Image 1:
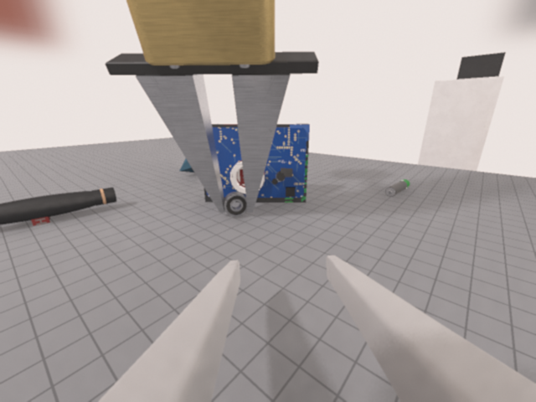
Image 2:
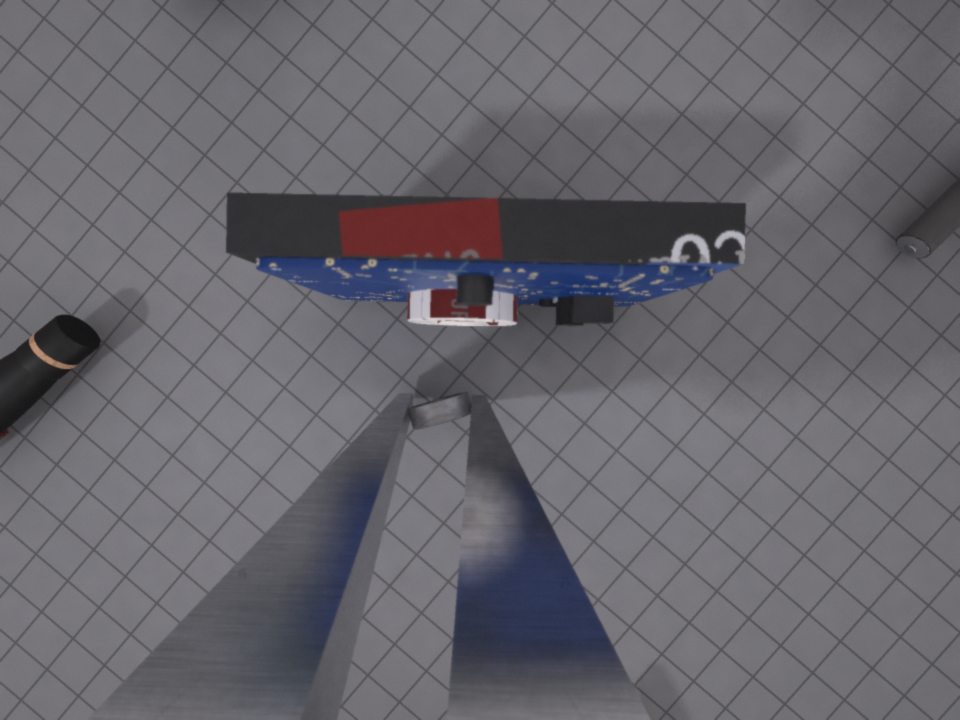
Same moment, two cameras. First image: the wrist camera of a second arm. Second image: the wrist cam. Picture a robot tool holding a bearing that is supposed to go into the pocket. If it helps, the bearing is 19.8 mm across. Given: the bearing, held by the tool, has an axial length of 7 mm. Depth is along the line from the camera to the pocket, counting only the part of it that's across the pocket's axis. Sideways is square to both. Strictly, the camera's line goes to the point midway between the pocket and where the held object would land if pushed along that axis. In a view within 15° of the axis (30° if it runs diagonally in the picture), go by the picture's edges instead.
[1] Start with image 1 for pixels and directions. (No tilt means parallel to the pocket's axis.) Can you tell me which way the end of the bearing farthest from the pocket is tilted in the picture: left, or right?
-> Right

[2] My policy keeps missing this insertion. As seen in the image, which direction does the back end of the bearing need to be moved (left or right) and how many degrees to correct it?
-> Left, 15 degrees

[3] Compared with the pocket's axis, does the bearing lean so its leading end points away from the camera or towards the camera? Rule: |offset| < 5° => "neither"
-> Away

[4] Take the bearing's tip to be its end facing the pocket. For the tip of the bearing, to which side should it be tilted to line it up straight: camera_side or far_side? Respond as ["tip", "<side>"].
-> ["tip", "camera_side"]

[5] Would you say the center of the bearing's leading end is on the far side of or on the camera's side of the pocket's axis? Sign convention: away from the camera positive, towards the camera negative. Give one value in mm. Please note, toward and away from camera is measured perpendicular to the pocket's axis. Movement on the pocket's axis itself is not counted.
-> 17

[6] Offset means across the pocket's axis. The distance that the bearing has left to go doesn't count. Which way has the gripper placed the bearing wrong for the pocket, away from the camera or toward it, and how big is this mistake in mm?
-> Away from the camera, 17 mm.
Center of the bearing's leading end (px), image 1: (235, 203)
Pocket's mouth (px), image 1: (247, 178)
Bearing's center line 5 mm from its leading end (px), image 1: (236, 204)
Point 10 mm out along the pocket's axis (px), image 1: (246, 180)
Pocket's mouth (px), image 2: (462, 323)
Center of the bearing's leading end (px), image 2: (437, 400)
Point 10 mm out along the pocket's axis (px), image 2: (461, 358)
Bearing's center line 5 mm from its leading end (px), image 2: (442, 415)
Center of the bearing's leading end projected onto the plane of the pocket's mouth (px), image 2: (439, 325)
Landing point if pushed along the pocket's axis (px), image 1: (239, 194)

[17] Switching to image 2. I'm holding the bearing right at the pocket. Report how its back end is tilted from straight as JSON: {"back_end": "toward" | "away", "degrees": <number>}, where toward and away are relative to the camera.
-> {"back_end": "toward", "degrees": 3}

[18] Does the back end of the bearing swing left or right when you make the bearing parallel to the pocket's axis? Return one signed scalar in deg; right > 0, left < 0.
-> -17

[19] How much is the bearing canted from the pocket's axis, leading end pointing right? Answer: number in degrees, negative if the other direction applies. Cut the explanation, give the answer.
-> -17
